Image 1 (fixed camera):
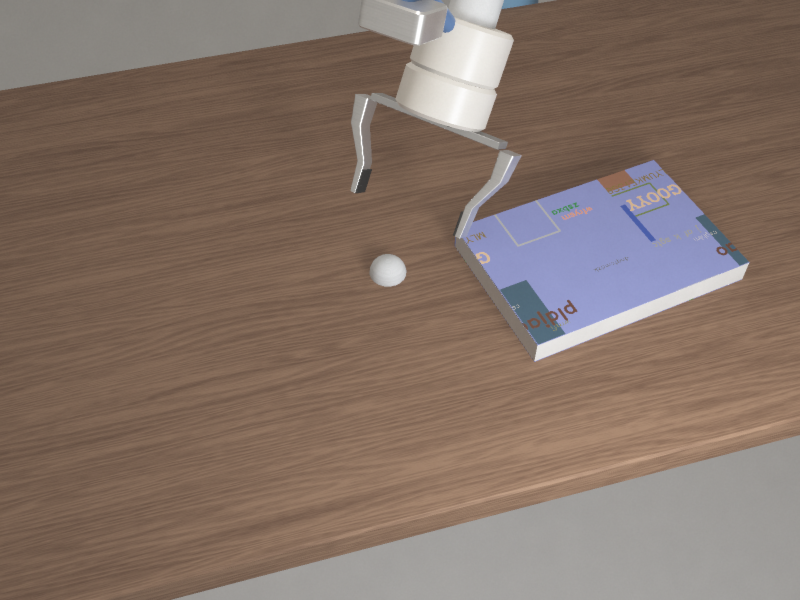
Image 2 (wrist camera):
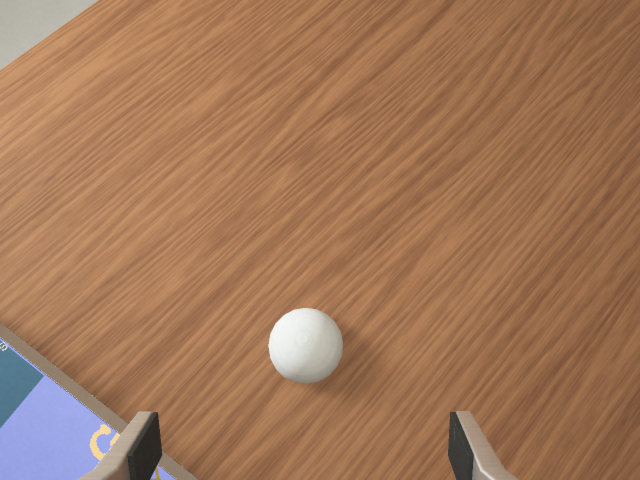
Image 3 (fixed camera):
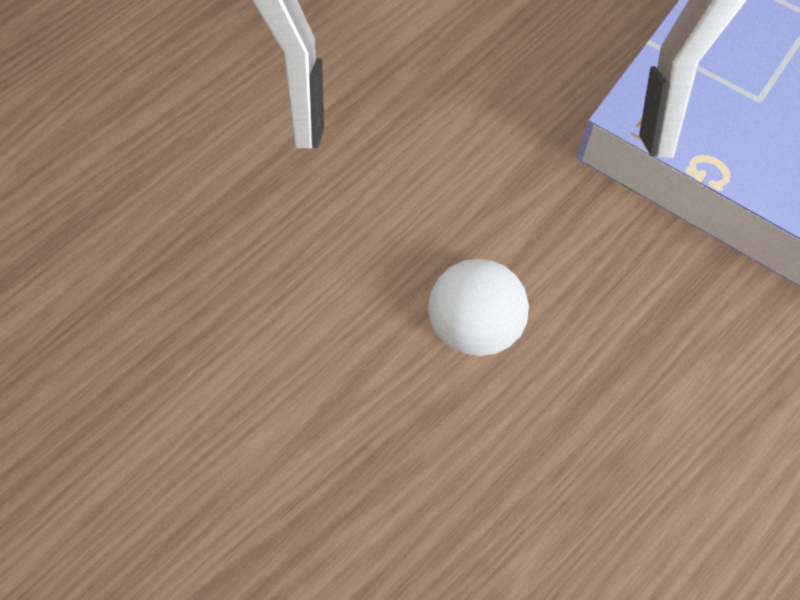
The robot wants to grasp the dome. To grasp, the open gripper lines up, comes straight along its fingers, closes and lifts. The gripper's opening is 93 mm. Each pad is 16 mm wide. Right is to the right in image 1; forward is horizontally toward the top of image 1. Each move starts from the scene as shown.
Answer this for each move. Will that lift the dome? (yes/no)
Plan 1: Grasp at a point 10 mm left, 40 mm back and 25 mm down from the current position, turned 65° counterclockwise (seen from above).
no
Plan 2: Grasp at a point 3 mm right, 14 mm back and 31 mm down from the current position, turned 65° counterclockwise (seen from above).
no
